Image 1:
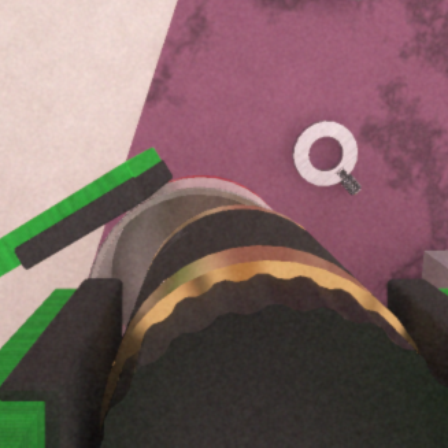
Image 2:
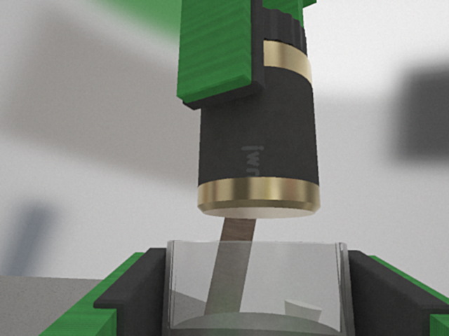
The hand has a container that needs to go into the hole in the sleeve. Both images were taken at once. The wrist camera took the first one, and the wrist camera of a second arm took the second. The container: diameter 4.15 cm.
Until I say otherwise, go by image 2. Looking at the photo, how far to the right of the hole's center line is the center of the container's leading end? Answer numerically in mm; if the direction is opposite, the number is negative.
1.2

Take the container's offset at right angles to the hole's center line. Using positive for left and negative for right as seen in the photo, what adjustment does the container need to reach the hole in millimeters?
+1.2 mm

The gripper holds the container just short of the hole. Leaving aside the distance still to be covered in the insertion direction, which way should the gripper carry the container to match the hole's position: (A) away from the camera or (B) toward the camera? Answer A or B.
B

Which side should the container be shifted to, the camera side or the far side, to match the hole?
The camera side, 9.0 mm.

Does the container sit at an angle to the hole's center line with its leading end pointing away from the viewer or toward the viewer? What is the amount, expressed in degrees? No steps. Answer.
0°

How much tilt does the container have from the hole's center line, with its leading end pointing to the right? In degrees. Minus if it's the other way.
0
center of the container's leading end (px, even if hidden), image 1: (239, 300)
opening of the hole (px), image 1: (200, 300)
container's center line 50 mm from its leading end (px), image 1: (266, 418)
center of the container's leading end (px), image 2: (257, 214)
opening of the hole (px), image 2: (254, 241)
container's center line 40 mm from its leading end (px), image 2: (256, 107)
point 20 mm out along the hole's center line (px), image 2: (253, 177)
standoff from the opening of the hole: 9.1 mm
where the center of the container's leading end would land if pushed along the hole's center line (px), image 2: (257, 241)
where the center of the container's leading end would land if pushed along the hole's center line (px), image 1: (237, 288)
